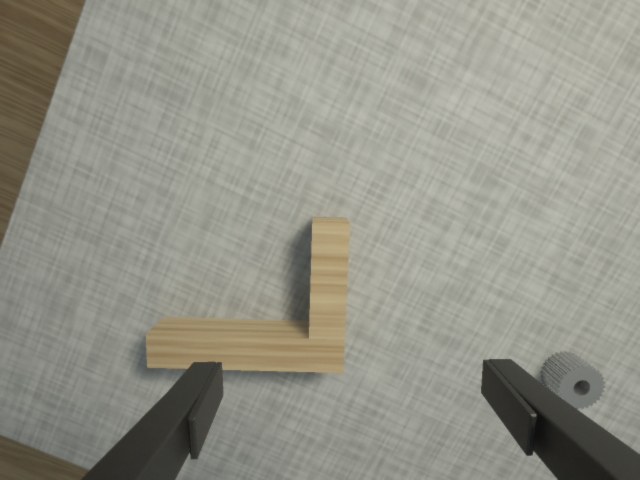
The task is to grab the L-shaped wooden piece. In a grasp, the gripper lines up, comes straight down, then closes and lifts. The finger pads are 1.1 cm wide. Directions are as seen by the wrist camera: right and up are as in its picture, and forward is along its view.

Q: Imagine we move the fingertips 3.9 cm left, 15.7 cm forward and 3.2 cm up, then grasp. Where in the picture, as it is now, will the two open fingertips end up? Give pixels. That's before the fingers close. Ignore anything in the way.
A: (220, 254) and (334, 253)

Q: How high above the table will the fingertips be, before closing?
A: 1.3 cm

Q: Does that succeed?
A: No.

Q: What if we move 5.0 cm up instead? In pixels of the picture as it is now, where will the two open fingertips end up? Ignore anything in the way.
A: (223, 212) and (481, 210)

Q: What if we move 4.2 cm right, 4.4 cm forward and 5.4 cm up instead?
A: (351, 209) and (541, 208)

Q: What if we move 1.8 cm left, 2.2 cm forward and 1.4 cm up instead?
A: (187, 319) and (406, 317)

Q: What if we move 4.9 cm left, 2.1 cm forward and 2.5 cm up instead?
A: (97, 288) and (319, 286)
